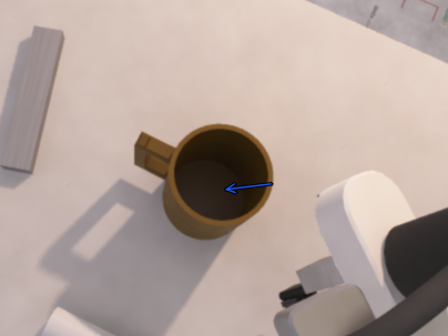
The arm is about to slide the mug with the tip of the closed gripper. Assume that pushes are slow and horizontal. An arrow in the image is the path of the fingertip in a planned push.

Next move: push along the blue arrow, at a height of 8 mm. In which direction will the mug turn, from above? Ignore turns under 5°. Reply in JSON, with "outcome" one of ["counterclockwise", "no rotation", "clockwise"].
{"outcome": "no rotation"}
